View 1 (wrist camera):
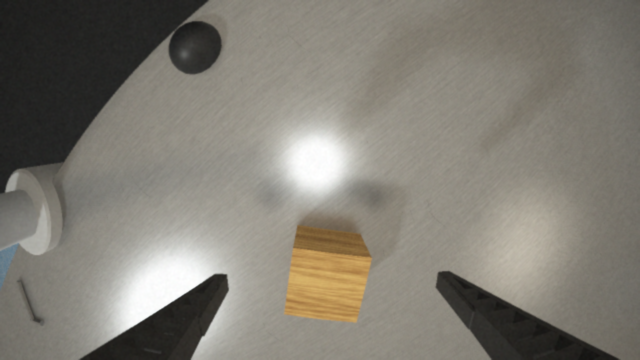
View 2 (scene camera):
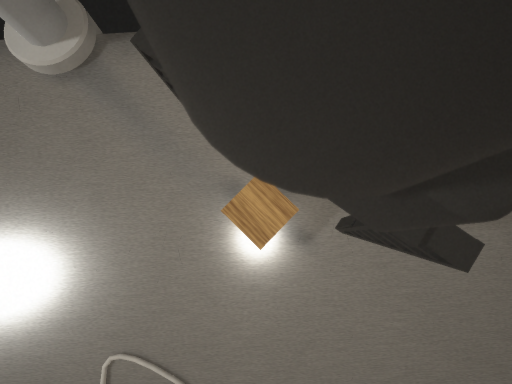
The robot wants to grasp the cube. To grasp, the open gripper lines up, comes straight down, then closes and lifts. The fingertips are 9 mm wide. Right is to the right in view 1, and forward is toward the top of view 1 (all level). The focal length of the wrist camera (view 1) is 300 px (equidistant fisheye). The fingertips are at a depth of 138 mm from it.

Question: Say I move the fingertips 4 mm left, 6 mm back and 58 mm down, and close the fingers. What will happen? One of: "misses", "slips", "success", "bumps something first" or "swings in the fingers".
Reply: success

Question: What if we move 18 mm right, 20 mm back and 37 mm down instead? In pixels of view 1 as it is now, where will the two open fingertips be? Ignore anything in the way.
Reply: [275, 285] and [436, 280]

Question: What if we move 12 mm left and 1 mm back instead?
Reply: [205, 282] and [414, 283]

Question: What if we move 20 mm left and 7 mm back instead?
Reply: [193, 291] and [398, 295]

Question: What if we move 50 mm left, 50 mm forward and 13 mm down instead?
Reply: [142, 178] and [338, 178]

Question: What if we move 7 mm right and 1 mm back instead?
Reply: [242, 284] and [448, 279]

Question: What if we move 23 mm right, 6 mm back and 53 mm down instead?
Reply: [284, 255] and [437, 251]

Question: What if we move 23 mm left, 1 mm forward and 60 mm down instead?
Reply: [219, 239] and [372, 241]
